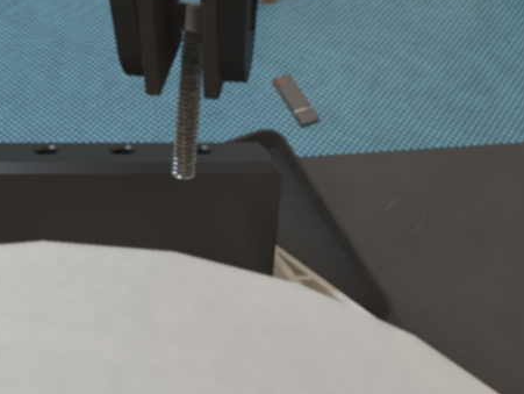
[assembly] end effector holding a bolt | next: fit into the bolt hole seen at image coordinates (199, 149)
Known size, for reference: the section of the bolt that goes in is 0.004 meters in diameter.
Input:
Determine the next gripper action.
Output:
Tilt the bolt's back end 2° left, pivoting on its tip. Move the bolt 2.9 mm right and 26.2 mm to the far side. Then push it straight in.
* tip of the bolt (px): (183, 175)
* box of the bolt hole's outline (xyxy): [187, 145, 211, 153]
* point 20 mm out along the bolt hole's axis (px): (203, 57)
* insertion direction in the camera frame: [0.00, 0.95, 0.31]
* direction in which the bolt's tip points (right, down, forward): [-0.04, 0.95, 0.32]
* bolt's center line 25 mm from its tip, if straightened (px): (187, 27)
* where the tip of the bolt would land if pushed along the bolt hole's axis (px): (182, 197)
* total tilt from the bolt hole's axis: 2°
